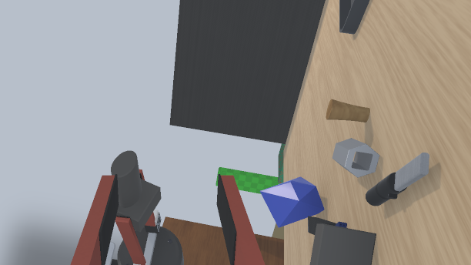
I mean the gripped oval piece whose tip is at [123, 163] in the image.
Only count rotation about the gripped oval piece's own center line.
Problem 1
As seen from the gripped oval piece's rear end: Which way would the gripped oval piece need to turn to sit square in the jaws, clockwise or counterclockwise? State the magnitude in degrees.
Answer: clockwise, 18°
